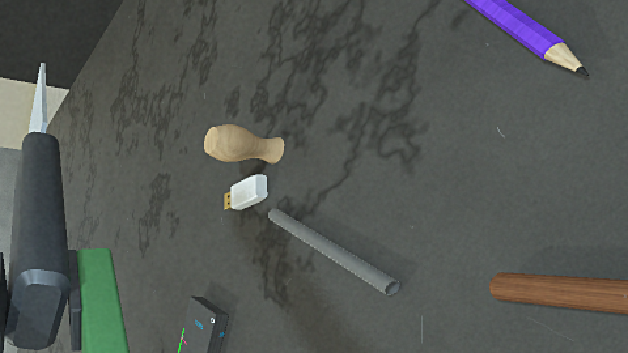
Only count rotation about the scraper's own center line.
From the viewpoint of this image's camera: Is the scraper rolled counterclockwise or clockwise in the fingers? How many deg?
clockwise, 13.7°
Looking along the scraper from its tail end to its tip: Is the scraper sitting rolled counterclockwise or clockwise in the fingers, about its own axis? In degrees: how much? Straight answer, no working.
clockwise, 13.7°
